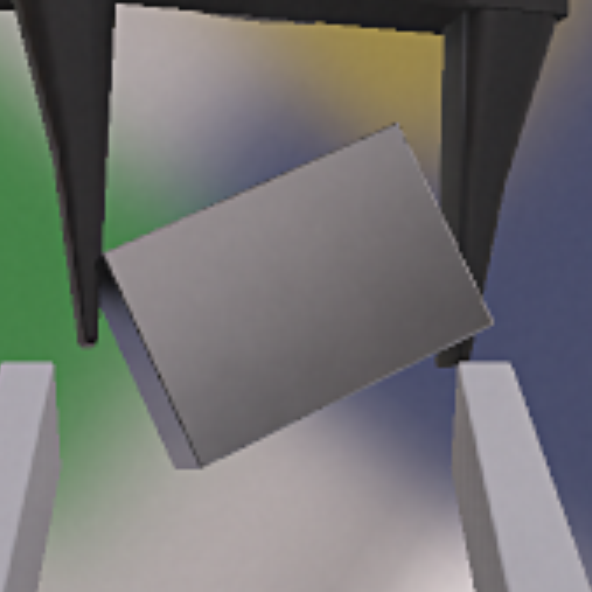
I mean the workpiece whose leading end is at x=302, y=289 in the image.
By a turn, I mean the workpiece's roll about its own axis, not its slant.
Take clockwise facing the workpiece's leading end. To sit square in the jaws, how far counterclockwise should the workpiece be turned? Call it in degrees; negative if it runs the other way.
-27.9
